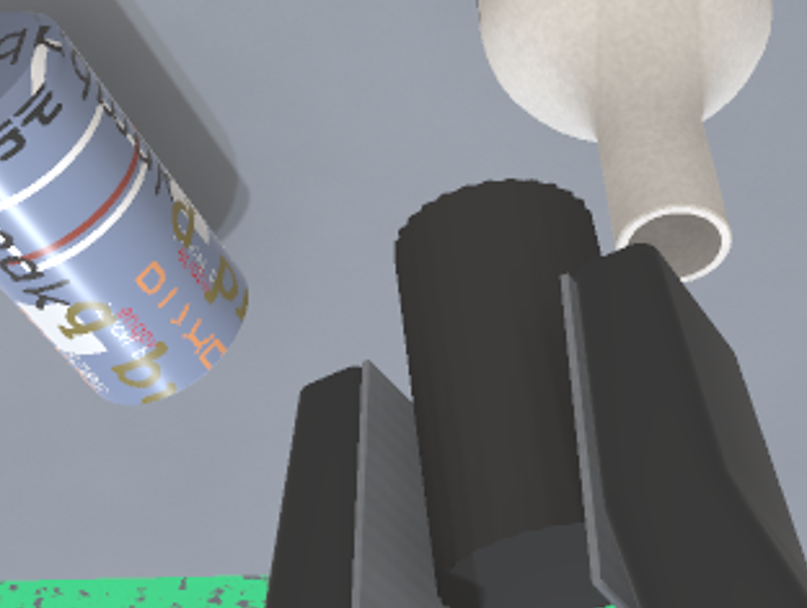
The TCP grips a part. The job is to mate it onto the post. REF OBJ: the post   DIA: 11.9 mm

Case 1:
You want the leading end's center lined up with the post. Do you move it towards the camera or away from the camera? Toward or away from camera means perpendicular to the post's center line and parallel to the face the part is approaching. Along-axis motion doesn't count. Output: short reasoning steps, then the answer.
Leading end at (494, 239), post at (674, 246)
Gap along the axis ≈ 8.7 mm
Pushed straight on, it lands at (489, 174)
Its miss has a component of 97.2 px towards the camera
Scale that way ≈ 7.06 px/mm
Offset = 97.2 / 7.06 = 13.8 mm
Final answer: Away
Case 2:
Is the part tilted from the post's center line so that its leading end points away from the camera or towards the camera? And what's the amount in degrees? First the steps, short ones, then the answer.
If it were straight, the part would be seen about 47° from end-on
It's seen about 56° from end-on
Its back end leans 56 - 47 = 9° away from the camera, so its leading end points towards the camera
Final answer: 9° towards
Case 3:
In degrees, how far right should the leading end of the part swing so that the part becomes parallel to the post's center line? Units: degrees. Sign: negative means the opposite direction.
4
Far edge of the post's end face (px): (677, 285)
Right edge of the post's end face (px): (732, 238)
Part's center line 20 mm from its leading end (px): (531, 439)
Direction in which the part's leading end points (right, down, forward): [-0.14, -0.73, 0.67]
